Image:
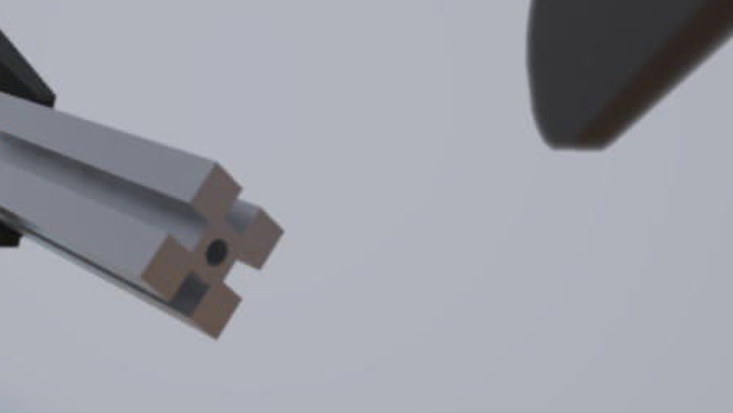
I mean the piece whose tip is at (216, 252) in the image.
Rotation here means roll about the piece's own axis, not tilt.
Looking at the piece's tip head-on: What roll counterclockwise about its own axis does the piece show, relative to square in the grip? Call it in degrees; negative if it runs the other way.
-30
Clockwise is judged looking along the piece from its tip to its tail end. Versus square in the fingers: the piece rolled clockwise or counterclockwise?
Clockwise
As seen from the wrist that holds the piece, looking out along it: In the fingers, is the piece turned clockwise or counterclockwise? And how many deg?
30° counterclockwise
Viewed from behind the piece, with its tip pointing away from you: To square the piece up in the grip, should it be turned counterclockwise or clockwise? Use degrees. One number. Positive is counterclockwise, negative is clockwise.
-30
